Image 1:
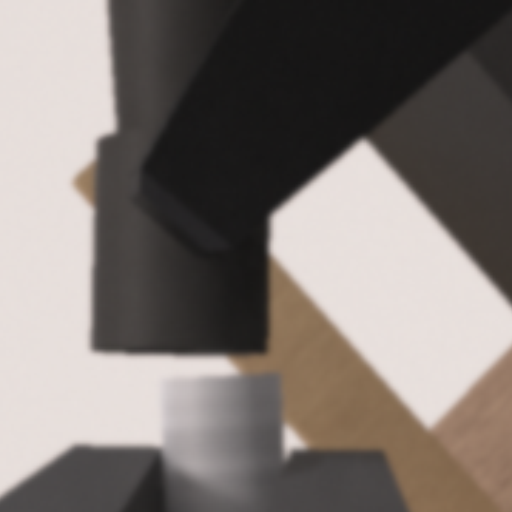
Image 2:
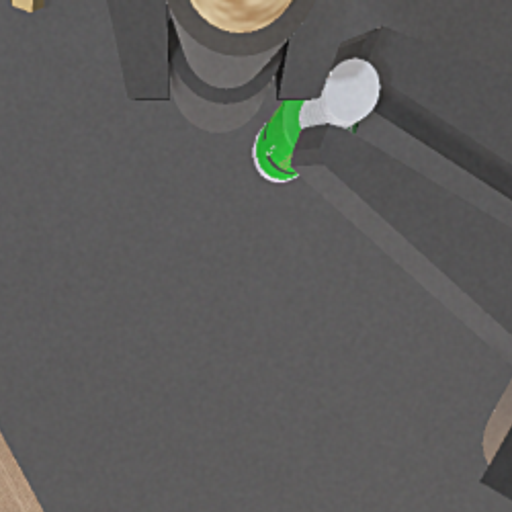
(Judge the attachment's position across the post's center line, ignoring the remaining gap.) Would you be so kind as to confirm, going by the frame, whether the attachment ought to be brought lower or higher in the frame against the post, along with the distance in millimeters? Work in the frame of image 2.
Lower, 1.5 mm

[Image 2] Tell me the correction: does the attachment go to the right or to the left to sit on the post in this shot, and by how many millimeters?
To the right, 26.0 millimeters

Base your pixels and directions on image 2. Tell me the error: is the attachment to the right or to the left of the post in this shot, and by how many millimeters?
To the left, 26.0 millimeters

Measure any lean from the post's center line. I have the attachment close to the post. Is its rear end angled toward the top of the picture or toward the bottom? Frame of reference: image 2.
Top
